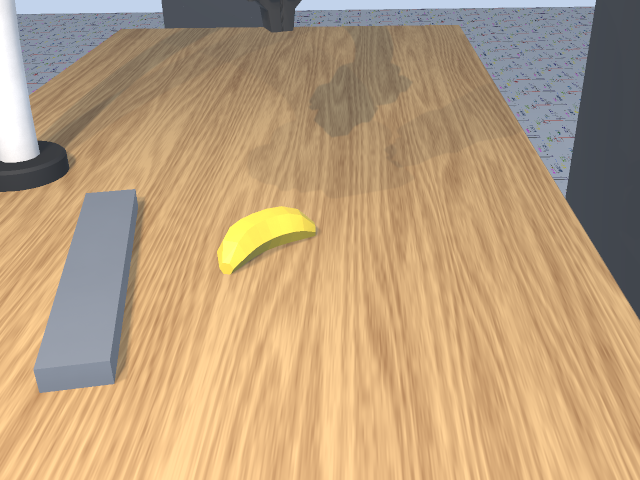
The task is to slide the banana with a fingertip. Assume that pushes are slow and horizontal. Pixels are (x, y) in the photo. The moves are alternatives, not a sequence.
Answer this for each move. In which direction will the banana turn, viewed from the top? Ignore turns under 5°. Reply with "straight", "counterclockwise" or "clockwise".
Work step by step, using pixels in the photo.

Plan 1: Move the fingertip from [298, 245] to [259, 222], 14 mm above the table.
Center of mass: [262, 234]
Looking along the push, its line passes 8 mm right of the center of mass.
Pushing on the right turns it counterclockwise.
Answer: counterclockwise

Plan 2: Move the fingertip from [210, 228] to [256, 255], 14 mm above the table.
Center of mass: [262, 234]
Looking along the push, its line passes 26 mm right of the center of mass.
Pushing on the right turns it counterclockwise.
Answer: counterclockwise
